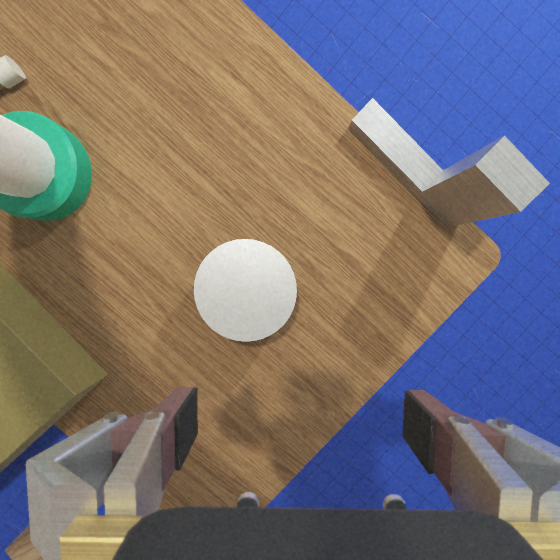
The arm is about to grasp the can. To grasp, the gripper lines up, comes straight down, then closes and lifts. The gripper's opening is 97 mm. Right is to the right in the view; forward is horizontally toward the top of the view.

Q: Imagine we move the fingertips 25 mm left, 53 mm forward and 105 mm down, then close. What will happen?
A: A finger hits the can on the way in.
